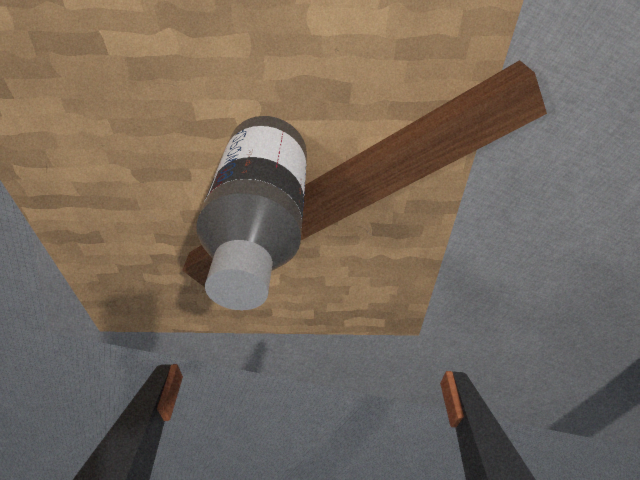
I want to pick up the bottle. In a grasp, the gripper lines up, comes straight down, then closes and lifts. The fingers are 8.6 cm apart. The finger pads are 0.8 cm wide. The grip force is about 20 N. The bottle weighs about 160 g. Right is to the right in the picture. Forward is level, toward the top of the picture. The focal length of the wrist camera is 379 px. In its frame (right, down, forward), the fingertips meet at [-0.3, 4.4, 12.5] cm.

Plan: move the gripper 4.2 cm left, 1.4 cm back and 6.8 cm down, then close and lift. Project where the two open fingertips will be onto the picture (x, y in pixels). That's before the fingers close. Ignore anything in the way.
[141, 254] and [317, 259]

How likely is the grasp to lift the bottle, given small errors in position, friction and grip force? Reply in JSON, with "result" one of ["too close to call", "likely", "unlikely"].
{"result": "likely"}

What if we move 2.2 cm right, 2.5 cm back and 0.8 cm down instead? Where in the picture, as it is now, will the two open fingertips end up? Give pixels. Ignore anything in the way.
[259, 382] and [480, 388]

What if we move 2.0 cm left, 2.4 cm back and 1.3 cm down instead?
[154, 370] and [371, 376]
